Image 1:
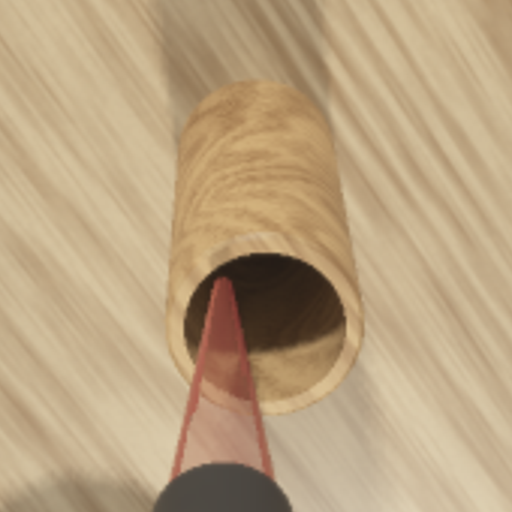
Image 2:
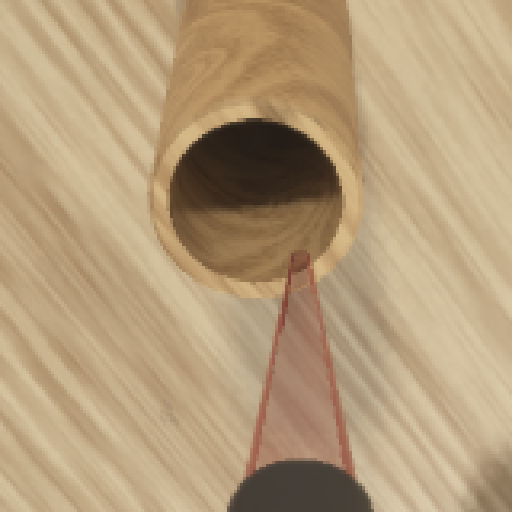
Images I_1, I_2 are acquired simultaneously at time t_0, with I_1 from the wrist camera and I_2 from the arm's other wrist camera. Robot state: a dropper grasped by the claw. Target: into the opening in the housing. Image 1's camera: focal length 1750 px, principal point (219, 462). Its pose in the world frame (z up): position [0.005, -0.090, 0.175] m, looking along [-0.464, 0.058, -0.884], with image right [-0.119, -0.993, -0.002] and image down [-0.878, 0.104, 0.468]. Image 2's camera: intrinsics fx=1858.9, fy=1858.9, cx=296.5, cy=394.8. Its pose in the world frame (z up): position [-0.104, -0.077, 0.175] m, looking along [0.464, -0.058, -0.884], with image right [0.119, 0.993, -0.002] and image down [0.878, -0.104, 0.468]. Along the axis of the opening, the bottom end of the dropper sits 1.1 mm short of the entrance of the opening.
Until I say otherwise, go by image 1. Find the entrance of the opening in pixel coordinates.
(264, 328)
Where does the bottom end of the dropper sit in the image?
(223, 286)
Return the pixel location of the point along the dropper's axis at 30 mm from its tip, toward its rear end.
(222, 462)
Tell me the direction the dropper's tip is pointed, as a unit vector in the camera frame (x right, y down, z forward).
[0.00, -0.47, 0.88]
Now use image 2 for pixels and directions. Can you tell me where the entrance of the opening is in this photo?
(255, 202)
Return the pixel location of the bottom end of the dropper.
(300, 258)
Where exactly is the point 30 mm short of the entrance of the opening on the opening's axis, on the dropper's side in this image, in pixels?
(244, 386)
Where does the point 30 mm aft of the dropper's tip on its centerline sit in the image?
(300, 454)
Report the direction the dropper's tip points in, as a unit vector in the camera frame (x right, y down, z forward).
[0.00, -0.47, 0.88]
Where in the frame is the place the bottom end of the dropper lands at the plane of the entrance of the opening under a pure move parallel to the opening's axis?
(300, 252)
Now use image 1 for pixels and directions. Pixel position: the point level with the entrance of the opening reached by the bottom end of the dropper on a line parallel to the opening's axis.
(223, 281)
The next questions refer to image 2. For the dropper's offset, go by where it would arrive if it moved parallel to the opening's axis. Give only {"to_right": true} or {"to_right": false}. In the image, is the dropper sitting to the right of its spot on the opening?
{"to_right": true}
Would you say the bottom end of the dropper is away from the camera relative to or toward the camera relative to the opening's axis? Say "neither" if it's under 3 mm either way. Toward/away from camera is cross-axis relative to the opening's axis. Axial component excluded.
Away
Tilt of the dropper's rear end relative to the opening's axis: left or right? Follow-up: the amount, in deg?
0 degrees
